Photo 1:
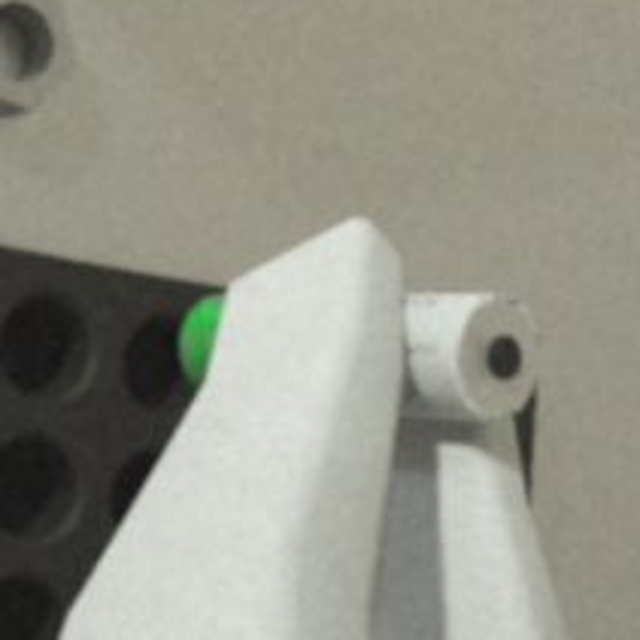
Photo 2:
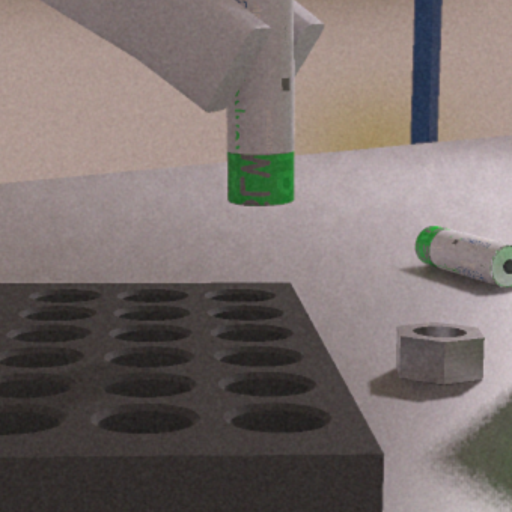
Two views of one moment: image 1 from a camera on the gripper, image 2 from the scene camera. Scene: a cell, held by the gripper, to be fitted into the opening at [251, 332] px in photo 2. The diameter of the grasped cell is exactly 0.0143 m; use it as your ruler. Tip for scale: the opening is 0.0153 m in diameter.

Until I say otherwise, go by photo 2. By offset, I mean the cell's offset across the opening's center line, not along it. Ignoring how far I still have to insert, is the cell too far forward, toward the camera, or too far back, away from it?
It's too far back.
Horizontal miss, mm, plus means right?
2 mm
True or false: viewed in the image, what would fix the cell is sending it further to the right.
False
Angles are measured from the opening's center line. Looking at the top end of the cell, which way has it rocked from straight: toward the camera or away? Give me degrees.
Toward the camera, 3°
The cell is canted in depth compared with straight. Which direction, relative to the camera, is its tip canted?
Away from the camera
